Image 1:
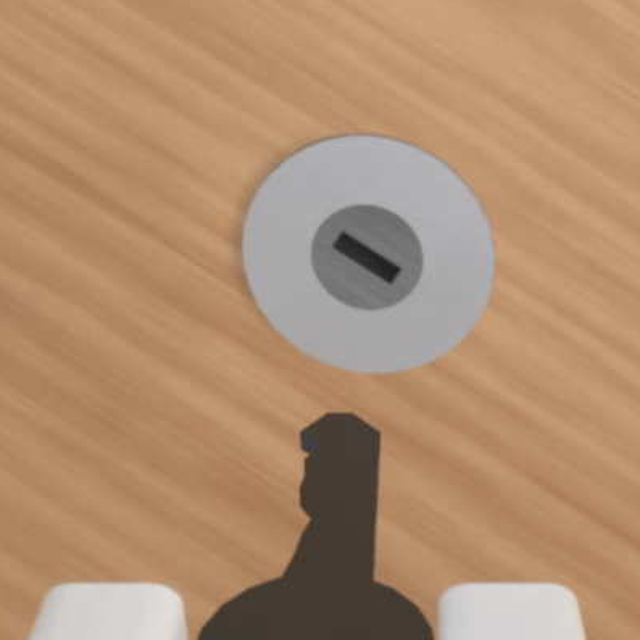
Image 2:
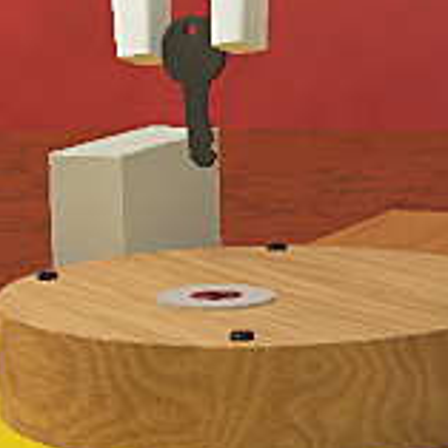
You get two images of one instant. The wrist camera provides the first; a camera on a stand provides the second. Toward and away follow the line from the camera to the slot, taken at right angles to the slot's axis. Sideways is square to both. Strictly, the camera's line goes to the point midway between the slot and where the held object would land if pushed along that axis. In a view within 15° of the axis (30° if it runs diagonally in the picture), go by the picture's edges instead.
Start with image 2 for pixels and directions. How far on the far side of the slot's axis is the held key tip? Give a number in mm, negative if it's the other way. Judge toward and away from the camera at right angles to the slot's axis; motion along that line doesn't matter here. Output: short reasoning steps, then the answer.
Image 2: tip at (206, 167), slot at (216, 295)
Image 1: tip at (339, 421), slot at (366, 257)
Let g be the gap along the axis, d the offset away from image 2's camera, and s the offset to the right in image 2
s ≈ -2.0 mm
In image 2 it looks 34.1 mm out along the axis: 0.98 g + 0.19 d = 34.1
In image 1 it looks 3.8 mm across the axis (right is positive): 0.75 d - 0.66 s = 3.8
Solving: g = 34.2 mm, d = 3.3 mm
Final answer: 3.3

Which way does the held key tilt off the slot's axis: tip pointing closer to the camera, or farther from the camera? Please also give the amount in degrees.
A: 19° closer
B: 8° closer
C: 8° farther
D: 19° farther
B

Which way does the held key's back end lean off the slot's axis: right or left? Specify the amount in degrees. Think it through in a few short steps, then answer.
Tip at (206, 167)
30 mm back along its center line: (194, 55)
If it were straight, that would be at (203, 55)
The difference has a component of 8.9 px left
At about 3.79 px/mm, that's 8.9 / 3.79 = 2.3 mm
Its back end leans asin(2.3 / 30) = 4° that way, so its tip points right
Final answer: Left, 4°

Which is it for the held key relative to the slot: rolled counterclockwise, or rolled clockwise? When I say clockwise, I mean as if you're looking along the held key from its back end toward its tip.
Counterclockwise

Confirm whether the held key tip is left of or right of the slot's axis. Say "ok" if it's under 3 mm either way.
ok
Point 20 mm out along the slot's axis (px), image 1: (334, 333)
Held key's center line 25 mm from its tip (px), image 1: (320, 615)
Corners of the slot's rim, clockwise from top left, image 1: (342, 230), (402, 268), (390, 284), (331, 246)
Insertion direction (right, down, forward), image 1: [0.13, -0.25, 0.96]
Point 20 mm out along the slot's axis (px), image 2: (215, 221)
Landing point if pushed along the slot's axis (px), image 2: (208, 293)
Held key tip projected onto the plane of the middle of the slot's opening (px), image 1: (393, 274)

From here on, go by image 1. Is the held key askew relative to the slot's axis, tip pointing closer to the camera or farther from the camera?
Closer
